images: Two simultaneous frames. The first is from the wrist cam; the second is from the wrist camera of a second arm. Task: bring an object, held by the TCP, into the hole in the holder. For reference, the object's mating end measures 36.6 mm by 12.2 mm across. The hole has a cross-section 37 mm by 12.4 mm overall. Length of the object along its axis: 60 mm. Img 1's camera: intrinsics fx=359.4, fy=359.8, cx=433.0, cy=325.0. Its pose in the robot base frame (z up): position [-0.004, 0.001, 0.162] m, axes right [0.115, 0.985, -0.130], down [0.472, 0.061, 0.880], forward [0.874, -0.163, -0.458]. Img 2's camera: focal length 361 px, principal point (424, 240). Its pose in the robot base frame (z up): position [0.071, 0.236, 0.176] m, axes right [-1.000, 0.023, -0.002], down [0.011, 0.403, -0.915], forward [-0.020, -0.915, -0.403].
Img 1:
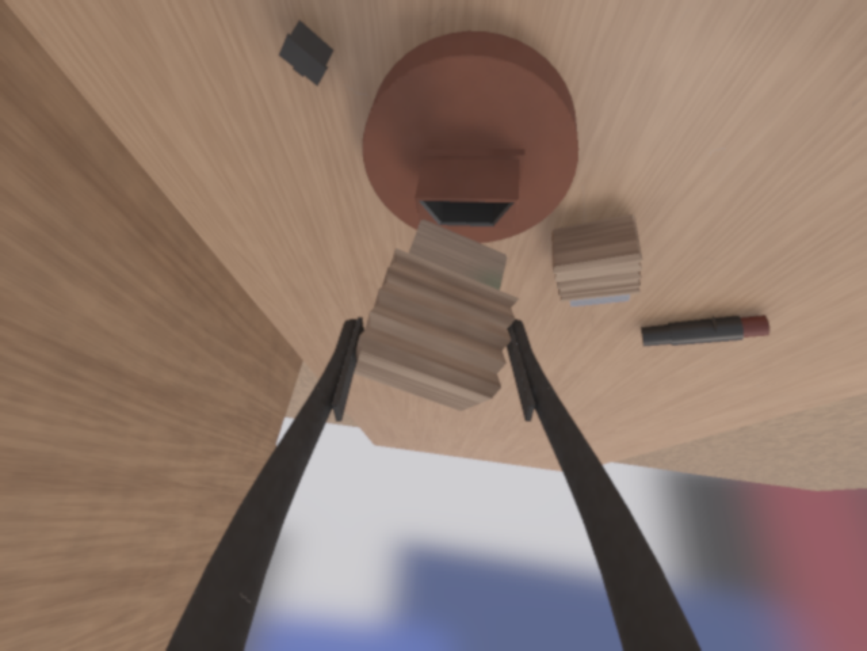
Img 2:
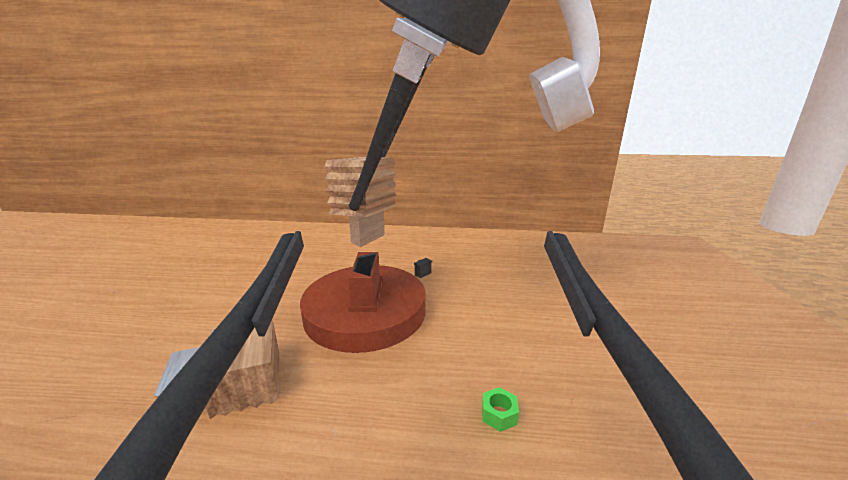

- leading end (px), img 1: (460, 245)
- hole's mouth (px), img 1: (465, 214)
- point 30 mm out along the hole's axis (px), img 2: (361, 227)
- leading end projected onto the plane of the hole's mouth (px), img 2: (367, 263)
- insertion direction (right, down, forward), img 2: [0.00, 0.92, 0.40]
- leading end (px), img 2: (366, 240)

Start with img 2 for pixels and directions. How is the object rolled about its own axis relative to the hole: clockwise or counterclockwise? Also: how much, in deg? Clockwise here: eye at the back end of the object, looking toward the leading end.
clockwise, 22°
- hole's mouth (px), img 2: (364, 263)

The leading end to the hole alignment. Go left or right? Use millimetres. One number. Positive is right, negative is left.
-3

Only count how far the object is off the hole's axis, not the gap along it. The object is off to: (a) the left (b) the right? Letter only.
b
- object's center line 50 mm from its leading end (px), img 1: (425, 357)
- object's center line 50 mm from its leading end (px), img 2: (362, 173)
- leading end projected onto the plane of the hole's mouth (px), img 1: (464, 209)
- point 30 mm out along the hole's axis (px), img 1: (459, 270)

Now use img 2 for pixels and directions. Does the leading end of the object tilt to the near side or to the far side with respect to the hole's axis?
near side

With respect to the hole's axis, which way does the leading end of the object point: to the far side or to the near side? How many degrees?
near side, 8°
